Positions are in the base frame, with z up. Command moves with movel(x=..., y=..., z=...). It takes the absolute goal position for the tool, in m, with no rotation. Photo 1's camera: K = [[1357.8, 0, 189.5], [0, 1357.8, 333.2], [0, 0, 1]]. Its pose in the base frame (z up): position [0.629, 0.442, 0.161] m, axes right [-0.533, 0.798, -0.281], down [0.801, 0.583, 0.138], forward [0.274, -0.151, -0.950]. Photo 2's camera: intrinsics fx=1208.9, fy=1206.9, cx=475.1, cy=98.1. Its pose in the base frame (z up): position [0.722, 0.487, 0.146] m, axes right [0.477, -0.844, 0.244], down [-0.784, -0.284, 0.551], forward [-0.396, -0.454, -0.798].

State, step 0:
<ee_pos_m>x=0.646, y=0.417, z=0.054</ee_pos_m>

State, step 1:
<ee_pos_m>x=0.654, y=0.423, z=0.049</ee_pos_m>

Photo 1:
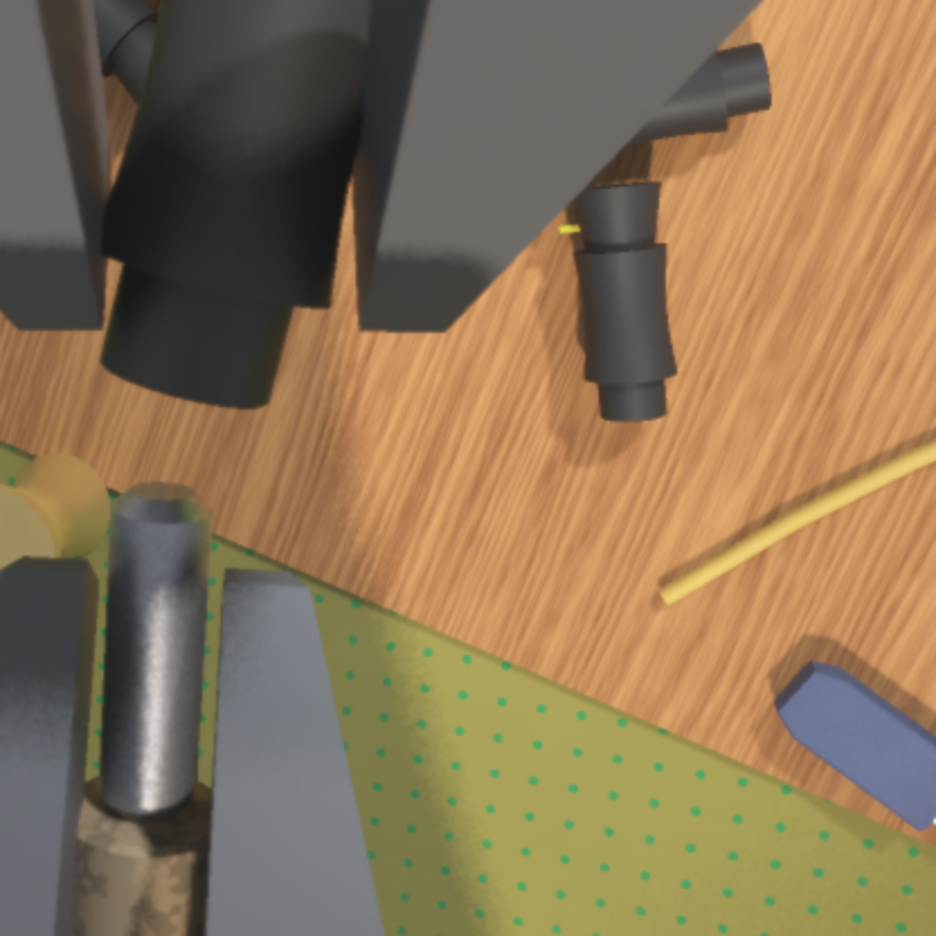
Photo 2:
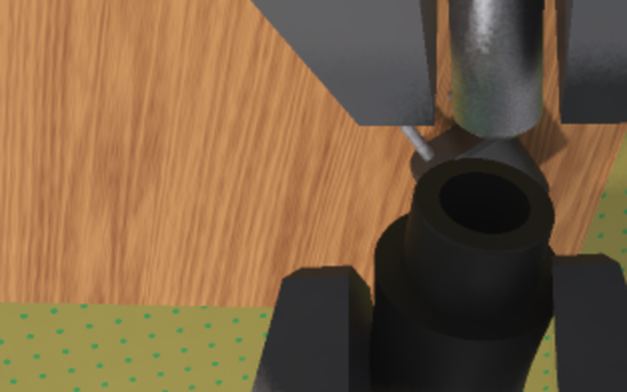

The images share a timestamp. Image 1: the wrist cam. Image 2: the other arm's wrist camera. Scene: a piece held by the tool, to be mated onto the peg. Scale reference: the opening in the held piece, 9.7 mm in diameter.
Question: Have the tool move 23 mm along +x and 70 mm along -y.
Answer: movel(x=0.677, y=0.353, z=0.049)

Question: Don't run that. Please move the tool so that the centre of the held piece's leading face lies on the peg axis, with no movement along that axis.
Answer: movel(x=0.655, y=0.422, z=0.049)
